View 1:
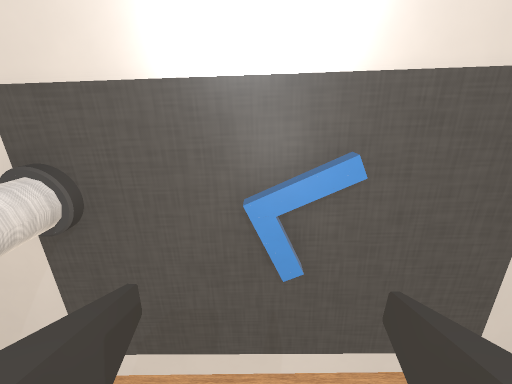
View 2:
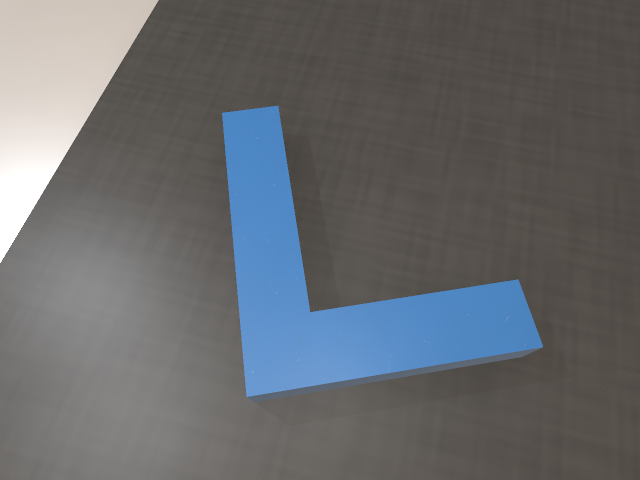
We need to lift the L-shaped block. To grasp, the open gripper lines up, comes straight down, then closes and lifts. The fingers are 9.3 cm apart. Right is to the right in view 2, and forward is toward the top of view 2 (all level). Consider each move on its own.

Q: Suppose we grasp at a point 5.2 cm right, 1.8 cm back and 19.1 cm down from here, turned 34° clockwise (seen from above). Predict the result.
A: A finger hits the L-shaped block on the way in.

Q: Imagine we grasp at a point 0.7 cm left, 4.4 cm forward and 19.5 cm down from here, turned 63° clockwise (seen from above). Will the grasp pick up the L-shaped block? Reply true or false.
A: false

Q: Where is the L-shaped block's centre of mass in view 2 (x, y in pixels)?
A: [323, 274]
